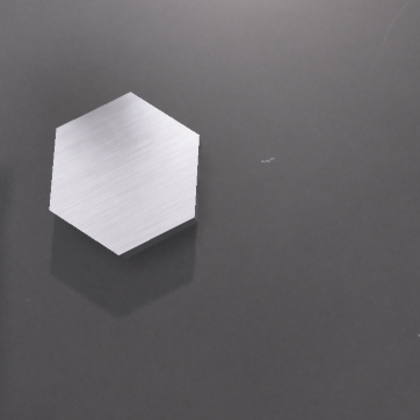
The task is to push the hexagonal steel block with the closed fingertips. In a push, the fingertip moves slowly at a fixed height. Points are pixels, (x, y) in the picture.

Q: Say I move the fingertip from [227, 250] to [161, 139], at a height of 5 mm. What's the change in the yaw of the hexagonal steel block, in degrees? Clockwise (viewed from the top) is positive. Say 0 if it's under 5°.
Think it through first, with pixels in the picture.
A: In the picture, it goes mostly up.
The center of mass is at [128, 176].
The push's line passes right of the center of mass.
Pushing up, right of the center of mass, turns it counterclockwise.
Answer: -41
